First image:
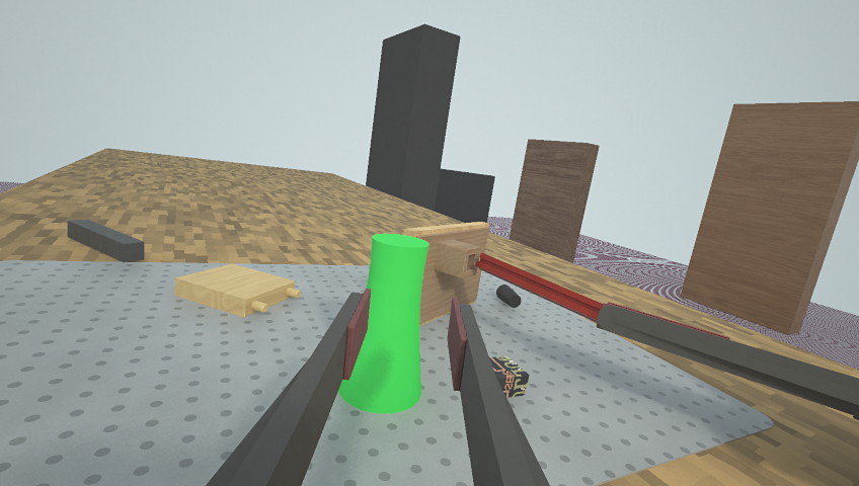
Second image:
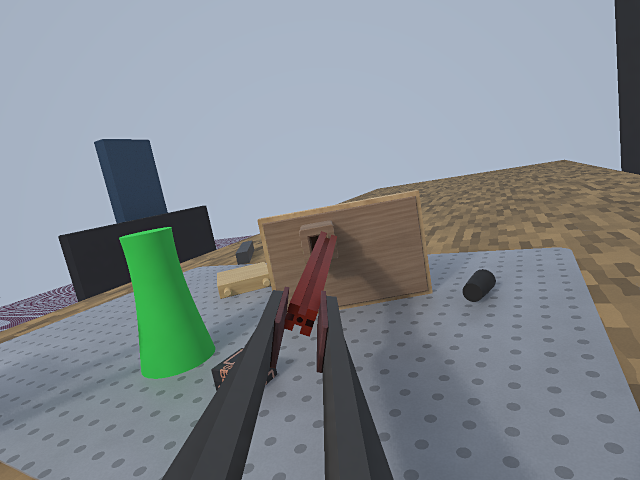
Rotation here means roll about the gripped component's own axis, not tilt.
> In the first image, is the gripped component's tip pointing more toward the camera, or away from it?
Away
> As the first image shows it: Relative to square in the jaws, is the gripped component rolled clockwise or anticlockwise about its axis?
Clockwise
